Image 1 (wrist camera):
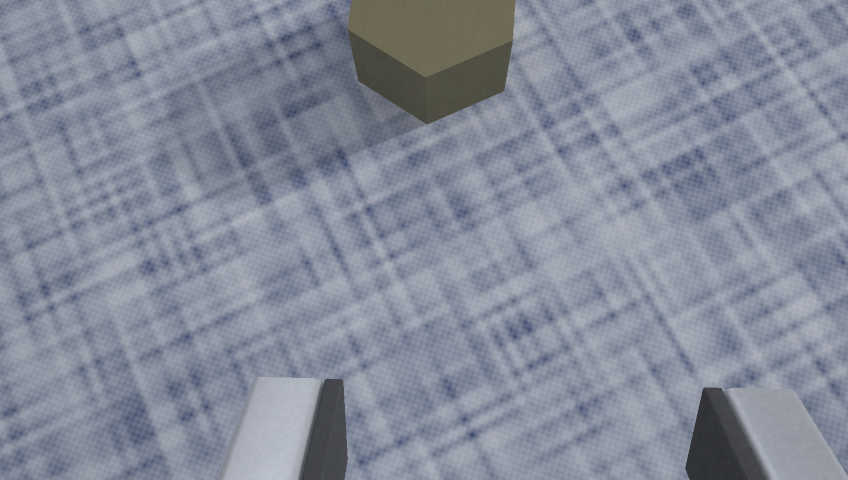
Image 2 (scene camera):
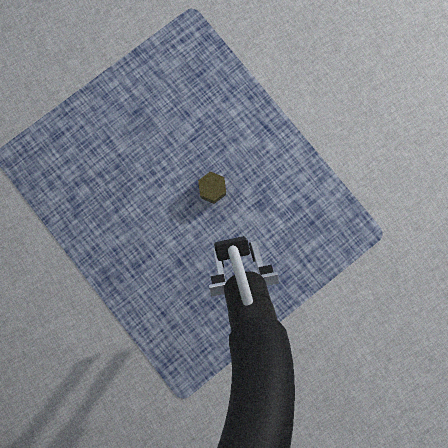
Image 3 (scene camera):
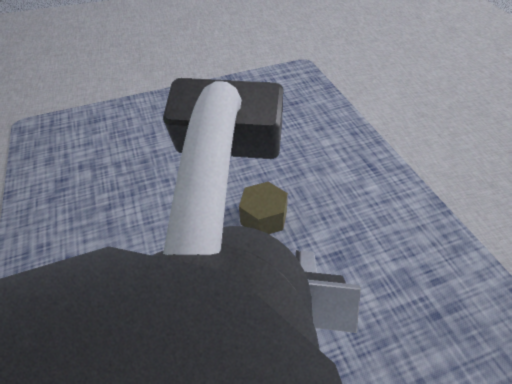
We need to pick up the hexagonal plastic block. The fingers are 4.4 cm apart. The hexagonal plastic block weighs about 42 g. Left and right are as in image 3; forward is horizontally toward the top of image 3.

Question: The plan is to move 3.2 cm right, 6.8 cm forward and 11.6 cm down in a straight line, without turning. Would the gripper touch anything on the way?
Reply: Yes
